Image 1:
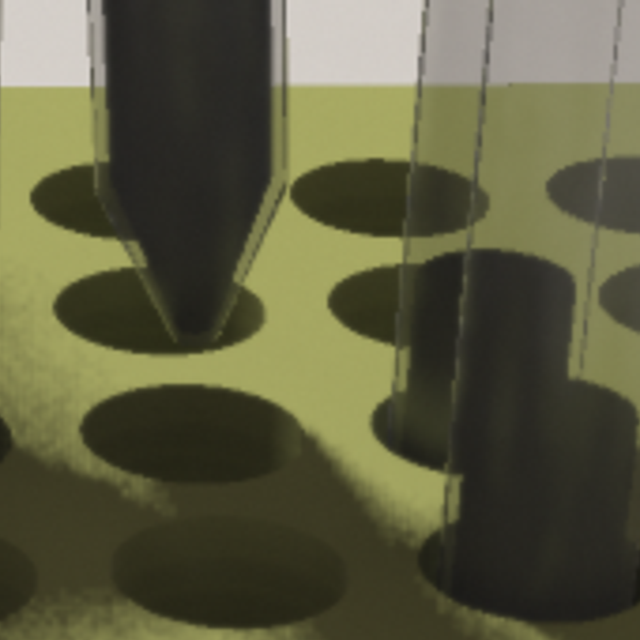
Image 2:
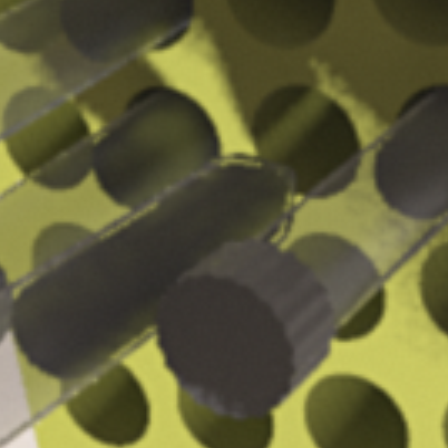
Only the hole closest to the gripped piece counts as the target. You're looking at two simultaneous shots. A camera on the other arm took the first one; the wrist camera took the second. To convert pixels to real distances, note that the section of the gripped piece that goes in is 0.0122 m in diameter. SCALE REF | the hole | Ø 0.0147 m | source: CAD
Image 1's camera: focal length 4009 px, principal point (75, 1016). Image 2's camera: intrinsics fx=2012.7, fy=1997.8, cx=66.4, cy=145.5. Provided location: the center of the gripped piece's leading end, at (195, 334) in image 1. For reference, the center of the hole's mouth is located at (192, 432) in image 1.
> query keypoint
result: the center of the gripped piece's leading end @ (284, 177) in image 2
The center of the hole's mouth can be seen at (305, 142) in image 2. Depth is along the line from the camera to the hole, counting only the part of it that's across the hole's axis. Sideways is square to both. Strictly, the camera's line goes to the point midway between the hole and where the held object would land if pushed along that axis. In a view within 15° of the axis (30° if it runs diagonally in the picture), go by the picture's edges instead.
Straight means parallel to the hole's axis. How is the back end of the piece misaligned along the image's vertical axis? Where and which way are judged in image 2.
Tilted up
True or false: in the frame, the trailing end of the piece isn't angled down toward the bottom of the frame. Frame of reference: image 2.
True
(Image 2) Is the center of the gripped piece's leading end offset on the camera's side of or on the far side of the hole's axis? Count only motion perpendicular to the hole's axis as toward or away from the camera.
Far side
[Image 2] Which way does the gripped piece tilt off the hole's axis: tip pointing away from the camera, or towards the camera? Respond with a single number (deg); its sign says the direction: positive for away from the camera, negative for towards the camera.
7
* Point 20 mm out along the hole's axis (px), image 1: (207, 141)
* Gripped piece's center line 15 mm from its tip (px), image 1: (189, 125)
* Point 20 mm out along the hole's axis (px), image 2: (223, 205)
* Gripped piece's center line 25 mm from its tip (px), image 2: (189, 241)
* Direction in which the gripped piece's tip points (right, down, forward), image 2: [0.50, -0.26, 0.83]
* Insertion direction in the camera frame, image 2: [0.55, -0.36, 0.75]
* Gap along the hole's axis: 6 mm
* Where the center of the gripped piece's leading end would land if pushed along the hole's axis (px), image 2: (307, 159)
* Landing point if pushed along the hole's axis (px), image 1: (191, 417)
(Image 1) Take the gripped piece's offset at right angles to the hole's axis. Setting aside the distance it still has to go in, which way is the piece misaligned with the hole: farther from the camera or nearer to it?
Farther
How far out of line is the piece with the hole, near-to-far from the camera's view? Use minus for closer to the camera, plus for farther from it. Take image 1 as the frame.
+2 mm
